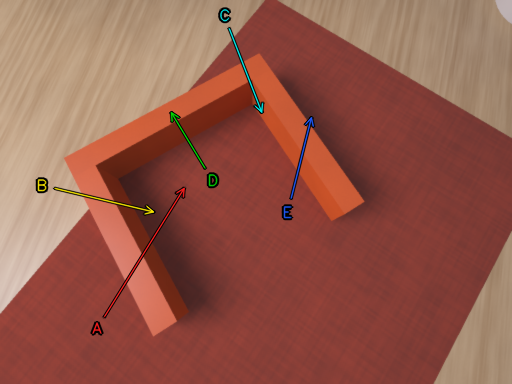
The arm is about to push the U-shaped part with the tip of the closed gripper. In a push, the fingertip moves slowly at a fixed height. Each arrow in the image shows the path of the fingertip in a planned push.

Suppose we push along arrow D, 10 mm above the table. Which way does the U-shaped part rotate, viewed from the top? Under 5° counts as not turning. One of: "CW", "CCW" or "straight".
straight
